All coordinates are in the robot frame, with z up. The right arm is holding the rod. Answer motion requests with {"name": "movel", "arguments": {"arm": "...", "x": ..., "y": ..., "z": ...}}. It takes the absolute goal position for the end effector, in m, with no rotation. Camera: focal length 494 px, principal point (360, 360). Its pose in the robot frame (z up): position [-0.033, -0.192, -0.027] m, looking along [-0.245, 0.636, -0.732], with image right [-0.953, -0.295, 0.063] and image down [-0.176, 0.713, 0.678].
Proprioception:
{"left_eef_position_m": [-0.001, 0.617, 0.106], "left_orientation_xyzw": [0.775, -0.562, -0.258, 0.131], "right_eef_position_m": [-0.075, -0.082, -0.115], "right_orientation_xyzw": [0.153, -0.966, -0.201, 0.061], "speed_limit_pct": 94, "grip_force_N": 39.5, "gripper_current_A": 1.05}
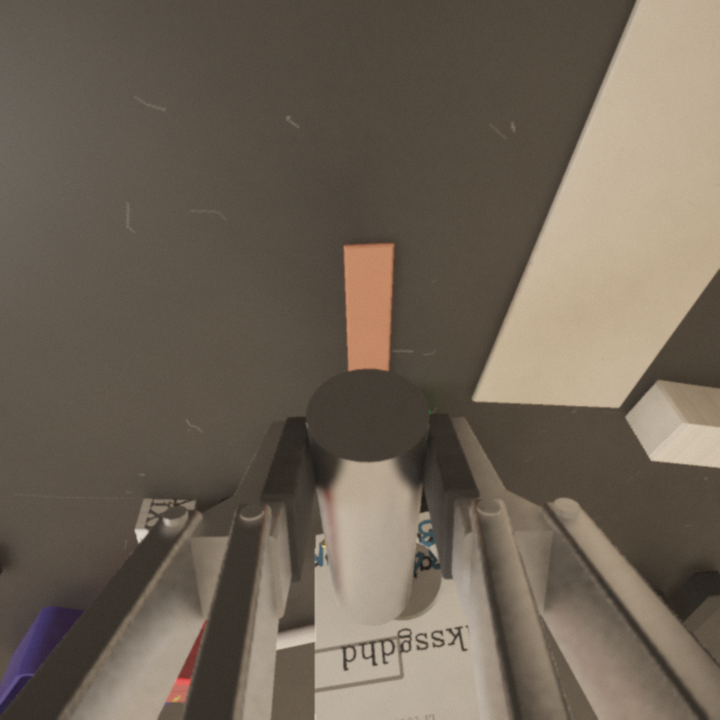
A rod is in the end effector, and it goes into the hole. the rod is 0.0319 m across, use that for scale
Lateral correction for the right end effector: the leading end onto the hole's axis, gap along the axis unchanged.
{"name": "movel", "arguments": {"arm": "right", "x": -0.084, "y": -0.088, "z": -0.121}}
